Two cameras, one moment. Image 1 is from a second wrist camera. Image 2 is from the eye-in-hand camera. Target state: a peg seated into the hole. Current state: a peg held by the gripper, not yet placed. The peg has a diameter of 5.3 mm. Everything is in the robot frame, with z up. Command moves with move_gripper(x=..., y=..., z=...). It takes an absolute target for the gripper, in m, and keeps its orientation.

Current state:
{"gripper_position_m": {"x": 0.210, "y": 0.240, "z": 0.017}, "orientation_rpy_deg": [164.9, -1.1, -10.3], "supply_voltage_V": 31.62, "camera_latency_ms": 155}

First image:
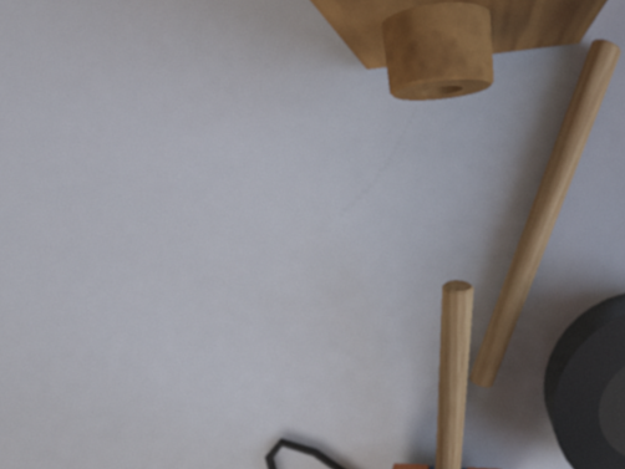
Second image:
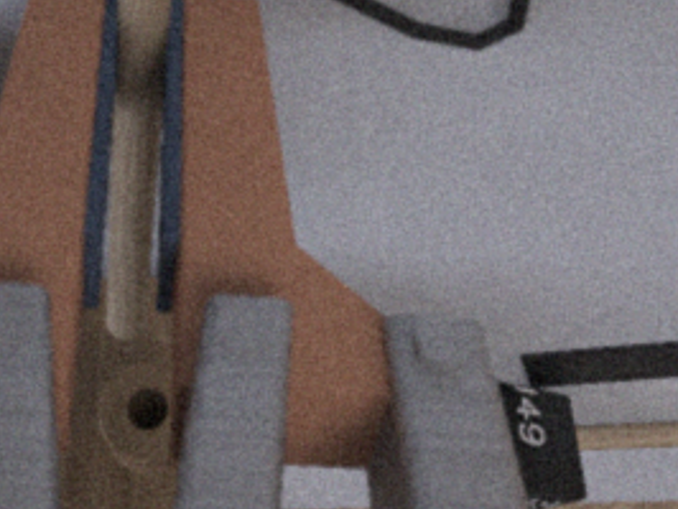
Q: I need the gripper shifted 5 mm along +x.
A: move_gripper(x=0.215, y=0.240, z=0.017)
